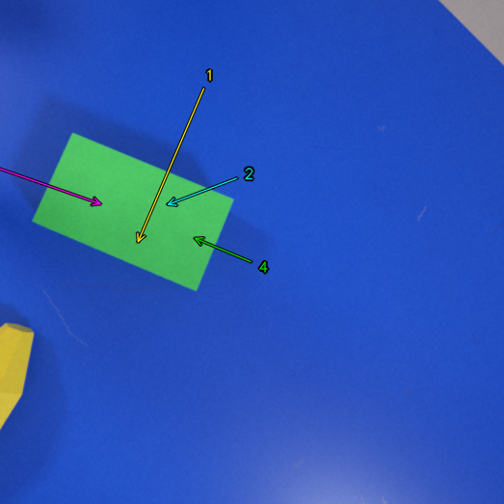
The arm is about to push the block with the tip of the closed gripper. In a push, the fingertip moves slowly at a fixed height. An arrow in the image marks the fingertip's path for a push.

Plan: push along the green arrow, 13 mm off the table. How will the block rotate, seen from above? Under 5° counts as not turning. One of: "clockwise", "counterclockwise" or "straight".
straight
